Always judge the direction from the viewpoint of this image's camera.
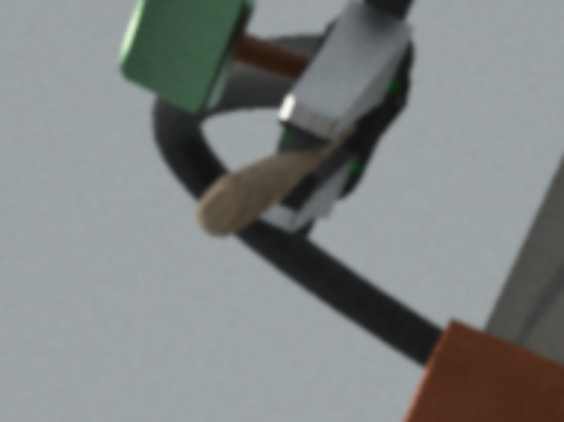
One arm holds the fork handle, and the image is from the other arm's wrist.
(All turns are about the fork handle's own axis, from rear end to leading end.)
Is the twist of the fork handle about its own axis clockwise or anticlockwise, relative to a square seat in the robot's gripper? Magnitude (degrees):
21° clockwise
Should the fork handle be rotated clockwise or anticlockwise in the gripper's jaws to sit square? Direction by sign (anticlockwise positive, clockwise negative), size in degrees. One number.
21
